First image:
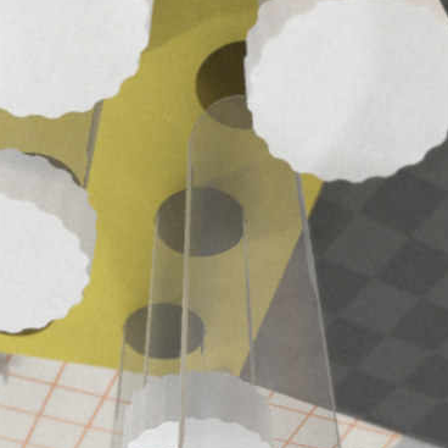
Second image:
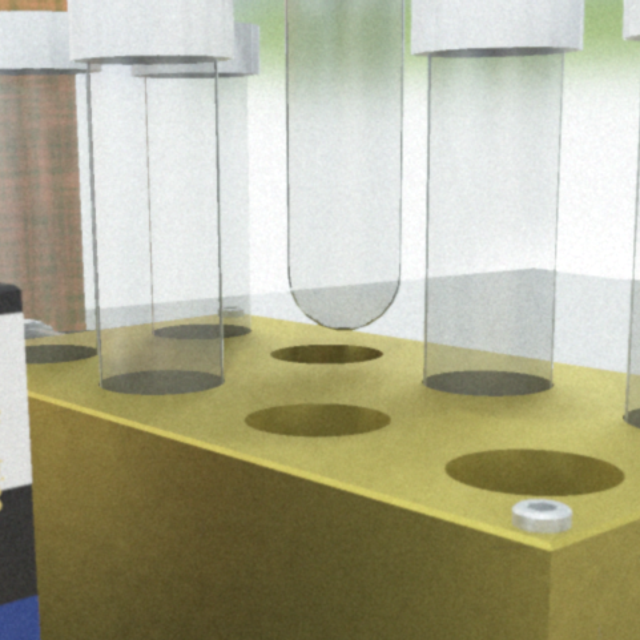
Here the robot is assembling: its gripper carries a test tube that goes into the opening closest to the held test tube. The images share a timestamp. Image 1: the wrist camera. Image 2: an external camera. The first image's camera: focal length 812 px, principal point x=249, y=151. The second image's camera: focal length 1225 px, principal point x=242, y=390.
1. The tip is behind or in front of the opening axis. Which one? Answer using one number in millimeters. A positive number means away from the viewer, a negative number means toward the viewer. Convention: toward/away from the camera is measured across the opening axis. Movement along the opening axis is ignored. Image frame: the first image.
5.1
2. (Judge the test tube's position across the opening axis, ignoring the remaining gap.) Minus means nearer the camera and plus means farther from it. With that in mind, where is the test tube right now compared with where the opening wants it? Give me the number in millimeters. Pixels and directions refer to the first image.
+5.1 mm
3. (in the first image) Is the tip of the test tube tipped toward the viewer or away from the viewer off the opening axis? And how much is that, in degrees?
0 deg
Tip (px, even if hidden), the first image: x=240, y=119
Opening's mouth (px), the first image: x=247, y=86
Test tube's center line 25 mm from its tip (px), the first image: x=244, y=188
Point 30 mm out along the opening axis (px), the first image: x=252, y=165
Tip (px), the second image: x=344, y=329
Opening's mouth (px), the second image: x=326, y=353
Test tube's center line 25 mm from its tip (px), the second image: x=344, y=206
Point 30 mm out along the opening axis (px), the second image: x=326, y=210
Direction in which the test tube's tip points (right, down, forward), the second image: [0.02, 0.98, 0.20]
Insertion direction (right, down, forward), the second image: [0.02, 0.98, 0.20]
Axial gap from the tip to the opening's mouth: 5.9 mm
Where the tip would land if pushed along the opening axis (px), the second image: x=344, y=357
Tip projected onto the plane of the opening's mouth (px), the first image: x=239, y=105
